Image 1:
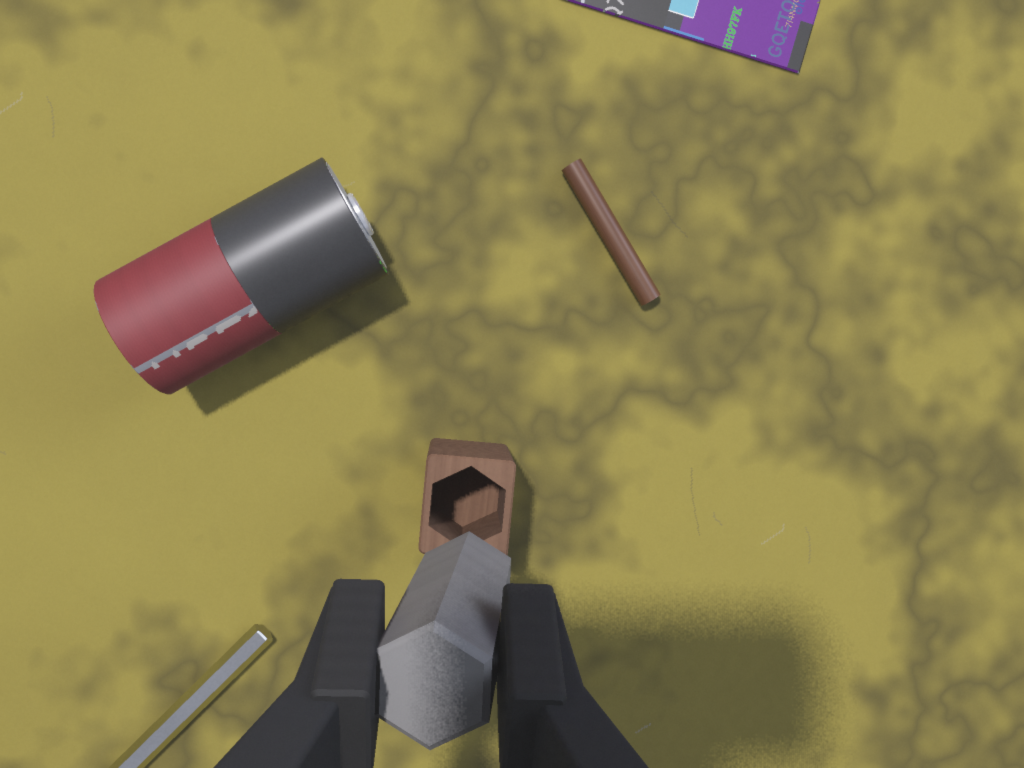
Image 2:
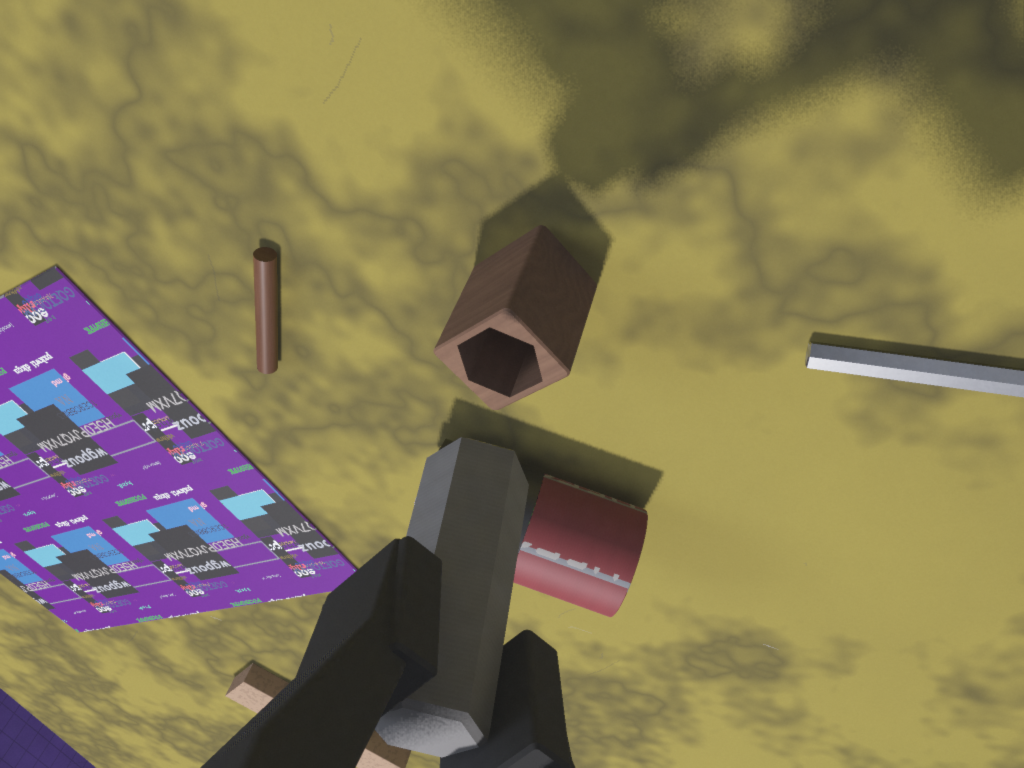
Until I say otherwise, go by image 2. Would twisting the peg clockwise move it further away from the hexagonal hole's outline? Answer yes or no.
No
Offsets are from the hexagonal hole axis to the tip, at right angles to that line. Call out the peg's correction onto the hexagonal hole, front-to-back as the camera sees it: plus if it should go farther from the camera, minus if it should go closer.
+5.1 mm
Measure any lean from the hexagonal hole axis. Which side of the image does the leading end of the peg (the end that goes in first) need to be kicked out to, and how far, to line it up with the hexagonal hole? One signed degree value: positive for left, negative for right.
-7.1°
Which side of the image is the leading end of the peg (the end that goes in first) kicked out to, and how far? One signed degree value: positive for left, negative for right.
7.1°
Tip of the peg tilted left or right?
Left
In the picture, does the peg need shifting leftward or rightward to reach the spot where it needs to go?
It needs shifting leftward.
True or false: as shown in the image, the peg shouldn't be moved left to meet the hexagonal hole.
False
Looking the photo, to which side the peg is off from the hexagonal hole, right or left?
Right
